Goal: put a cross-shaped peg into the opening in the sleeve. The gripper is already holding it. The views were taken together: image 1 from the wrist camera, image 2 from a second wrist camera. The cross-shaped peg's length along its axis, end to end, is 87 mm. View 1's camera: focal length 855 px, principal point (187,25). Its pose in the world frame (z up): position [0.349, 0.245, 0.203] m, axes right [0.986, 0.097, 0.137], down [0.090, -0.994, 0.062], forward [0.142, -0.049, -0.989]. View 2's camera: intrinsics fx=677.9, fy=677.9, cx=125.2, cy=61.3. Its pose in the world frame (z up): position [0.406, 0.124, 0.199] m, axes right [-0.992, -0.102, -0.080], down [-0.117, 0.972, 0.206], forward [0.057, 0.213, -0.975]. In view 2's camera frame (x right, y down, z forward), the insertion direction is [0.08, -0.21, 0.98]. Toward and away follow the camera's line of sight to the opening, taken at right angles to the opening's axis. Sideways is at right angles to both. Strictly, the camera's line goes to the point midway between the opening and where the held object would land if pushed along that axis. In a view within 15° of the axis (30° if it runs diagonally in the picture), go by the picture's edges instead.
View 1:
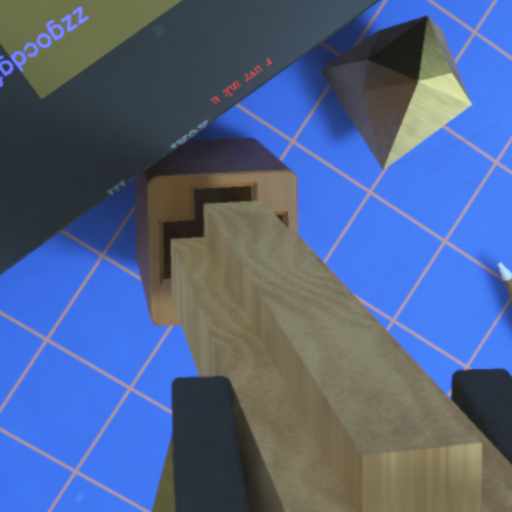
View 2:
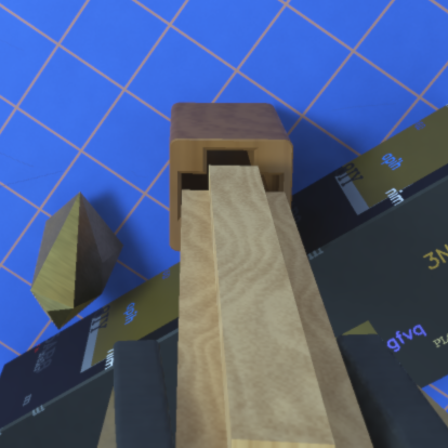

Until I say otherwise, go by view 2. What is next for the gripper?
It's lined up and straight, so push it straight in.
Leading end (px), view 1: (234,264)
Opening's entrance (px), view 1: (224,248)
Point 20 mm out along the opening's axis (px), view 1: (244,283)
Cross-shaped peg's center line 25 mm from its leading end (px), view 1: (264,315)
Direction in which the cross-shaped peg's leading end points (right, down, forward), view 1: [-0.15, -0.06, 0.99]
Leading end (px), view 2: (232,213)
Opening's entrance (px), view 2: (229,197)
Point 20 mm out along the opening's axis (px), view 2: (236,232)
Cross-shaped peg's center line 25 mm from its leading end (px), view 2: (240,265)
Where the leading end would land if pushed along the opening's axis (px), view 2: (229,197)
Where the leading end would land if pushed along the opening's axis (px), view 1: (225,248)
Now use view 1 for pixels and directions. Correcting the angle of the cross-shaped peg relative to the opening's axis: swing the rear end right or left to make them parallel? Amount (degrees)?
1° left
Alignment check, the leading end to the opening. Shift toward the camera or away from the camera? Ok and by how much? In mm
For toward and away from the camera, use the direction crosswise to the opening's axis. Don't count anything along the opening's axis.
0.1 mm toward
